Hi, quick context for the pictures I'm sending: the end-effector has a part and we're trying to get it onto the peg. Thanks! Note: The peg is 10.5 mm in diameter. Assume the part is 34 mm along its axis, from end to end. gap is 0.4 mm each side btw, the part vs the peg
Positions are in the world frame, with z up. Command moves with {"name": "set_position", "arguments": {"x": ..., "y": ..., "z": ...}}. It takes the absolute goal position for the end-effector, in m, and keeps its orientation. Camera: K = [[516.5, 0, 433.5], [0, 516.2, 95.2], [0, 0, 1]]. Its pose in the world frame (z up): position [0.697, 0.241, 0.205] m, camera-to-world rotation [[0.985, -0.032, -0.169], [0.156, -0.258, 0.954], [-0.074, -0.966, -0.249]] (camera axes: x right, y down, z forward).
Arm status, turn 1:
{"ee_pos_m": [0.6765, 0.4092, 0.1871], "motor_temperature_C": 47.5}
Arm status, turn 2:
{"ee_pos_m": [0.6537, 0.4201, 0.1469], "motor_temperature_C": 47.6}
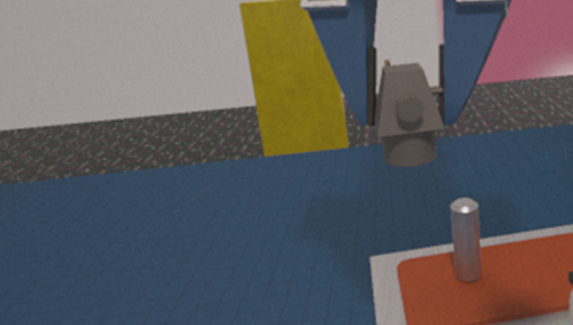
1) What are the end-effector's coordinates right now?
[0.6537, 0.4201, 0.1469]
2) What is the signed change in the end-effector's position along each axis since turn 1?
[-0.0228, 0.0109, -0.0402]
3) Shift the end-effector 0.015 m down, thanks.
{"name": "set_position", "arguments": {"x": 0.6537, "y": 0.4201, "z": 0.1319}}
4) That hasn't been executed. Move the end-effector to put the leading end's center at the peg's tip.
{"name": "set_position", "arguments": {"x": 0.6728, "y": 0.4202, "z": 0.1282}}
